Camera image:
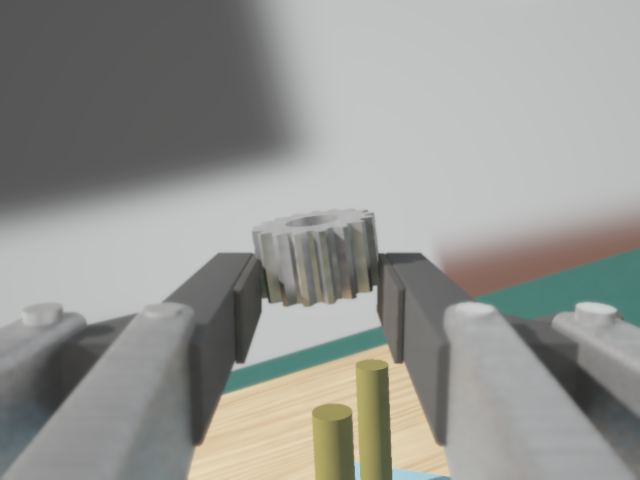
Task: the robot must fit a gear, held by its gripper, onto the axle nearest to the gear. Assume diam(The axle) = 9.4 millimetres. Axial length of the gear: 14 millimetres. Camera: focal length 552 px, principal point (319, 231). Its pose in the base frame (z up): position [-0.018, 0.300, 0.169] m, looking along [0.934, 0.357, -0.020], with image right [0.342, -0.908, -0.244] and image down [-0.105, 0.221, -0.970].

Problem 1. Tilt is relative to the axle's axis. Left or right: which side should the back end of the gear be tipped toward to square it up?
Right
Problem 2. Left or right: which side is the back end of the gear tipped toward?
Left
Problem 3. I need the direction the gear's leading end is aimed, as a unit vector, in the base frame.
[0.12, 0.16, -0.98]
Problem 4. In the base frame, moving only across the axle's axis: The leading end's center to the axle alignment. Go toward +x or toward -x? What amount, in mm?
+x, 6.0 mm
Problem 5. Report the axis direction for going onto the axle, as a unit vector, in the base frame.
[0.01, 0.21, -0.98]
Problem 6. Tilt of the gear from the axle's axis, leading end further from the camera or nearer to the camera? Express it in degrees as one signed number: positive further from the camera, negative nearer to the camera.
5
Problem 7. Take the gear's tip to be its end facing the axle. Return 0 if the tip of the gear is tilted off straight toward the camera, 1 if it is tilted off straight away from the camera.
1
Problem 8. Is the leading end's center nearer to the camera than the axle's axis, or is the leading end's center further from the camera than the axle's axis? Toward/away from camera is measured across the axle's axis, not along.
nearer
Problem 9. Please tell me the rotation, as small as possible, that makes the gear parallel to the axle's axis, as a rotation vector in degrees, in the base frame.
[3, 6, 1]
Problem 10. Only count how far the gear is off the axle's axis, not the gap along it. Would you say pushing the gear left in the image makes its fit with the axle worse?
Yes
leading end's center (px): (321, 286)
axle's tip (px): (331, 411)
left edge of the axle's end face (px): (311, 412)
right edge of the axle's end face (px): (352, 410)
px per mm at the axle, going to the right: 4.3
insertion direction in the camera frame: [0.05, 0.99, 0.10]
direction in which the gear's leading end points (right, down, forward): [0.13, 0.97, 0.19]
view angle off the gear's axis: 73°
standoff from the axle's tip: 30.8 mm
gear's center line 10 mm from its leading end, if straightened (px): (319, 240)
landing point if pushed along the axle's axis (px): (328, 423)
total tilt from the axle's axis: 7°
